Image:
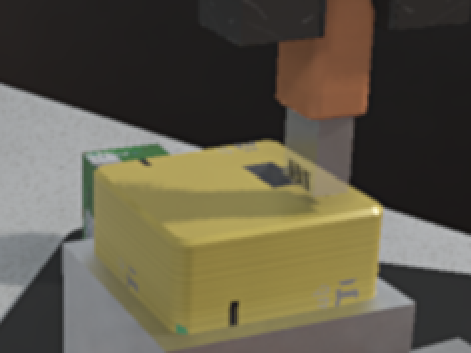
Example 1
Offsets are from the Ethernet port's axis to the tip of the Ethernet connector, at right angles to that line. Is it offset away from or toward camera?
Toward

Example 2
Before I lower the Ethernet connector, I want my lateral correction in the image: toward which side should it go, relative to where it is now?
The left.

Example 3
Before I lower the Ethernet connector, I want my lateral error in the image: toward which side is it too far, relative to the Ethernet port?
The right.
